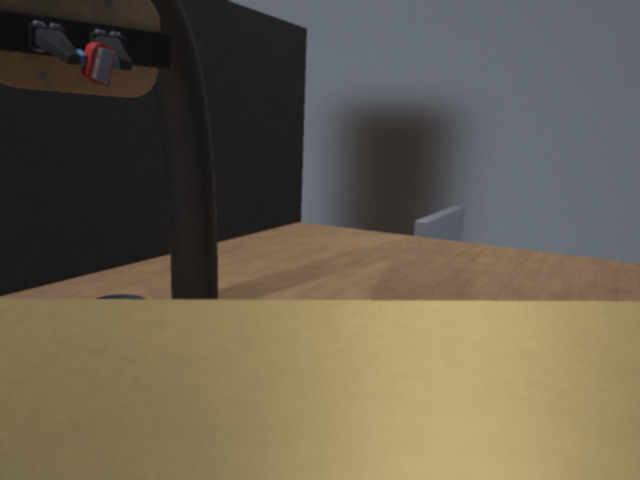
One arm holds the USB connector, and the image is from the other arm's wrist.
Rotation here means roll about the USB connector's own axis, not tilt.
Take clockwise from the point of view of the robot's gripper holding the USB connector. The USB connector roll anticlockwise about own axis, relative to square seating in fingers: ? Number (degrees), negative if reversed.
12
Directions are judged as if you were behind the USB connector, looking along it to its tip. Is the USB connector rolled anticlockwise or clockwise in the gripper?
anticlockwise
